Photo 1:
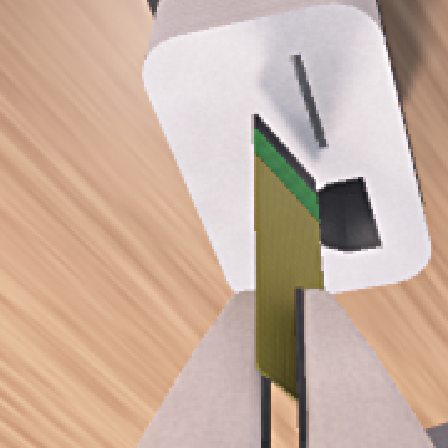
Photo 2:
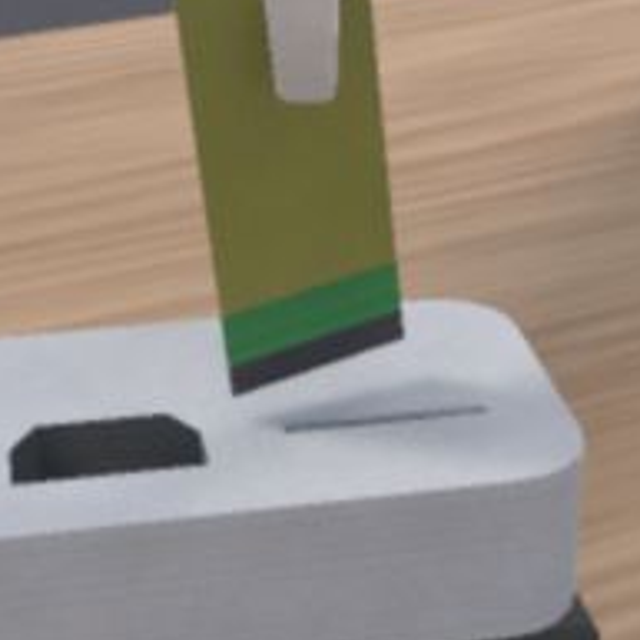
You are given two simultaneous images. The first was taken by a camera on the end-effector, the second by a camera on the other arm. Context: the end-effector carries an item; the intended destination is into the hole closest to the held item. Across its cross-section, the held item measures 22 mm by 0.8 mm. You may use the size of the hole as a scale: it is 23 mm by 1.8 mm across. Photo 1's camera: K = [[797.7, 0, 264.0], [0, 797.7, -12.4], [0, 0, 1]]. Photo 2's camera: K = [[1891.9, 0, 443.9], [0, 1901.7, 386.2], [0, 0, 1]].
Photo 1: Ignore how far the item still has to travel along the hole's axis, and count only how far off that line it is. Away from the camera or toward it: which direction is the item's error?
Away from the camera.
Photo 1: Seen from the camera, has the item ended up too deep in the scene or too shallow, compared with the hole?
Too deep
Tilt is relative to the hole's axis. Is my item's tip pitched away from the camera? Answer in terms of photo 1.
No.
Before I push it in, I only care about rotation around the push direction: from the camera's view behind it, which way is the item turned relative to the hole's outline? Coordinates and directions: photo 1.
Counterclockwise
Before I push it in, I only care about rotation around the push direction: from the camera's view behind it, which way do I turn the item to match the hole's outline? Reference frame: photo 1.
Clockwise
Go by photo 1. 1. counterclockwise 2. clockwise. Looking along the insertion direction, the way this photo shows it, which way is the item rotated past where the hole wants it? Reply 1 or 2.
1
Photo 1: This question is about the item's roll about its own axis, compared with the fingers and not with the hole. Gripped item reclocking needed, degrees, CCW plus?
-30.5°
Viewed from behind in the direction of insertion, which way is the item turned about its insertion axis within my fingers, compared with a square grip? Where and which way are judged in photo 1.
Anticlockwise
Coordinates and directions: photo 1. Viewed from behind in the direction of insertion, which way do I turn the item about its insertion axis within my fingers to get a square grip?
Clockwise
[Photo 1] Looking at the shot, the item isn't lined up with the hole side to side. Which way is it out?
Left
